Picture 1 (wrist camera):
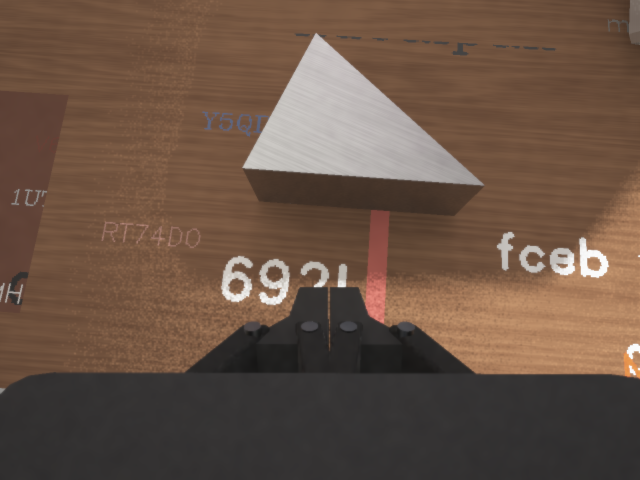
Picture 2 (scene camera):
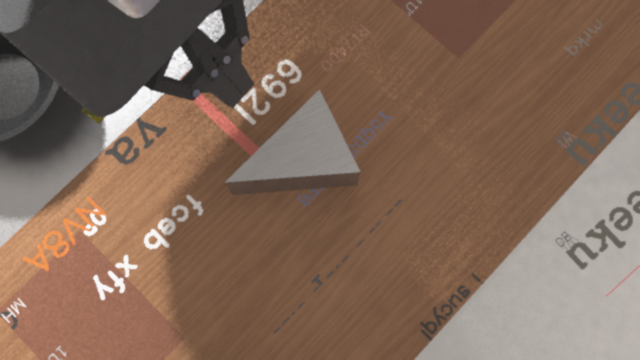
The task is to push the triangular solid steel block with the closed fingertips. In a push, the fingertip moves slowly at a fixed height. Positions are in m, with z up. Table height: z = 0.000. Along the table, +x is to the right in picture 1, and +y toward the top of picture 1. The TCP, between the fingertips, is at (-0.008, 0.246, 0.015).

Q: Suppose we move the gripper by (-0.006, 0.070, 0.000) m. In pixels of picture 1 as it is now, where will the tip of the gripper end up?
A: (311, 108)

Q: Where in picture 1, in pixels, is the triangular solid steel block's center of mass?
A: (344, 148)

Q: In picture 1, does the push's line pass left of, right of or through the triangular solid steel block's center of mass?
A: Left of it

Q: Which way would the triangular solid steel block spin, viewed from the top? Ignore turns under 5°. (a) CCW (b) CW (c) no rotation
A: b
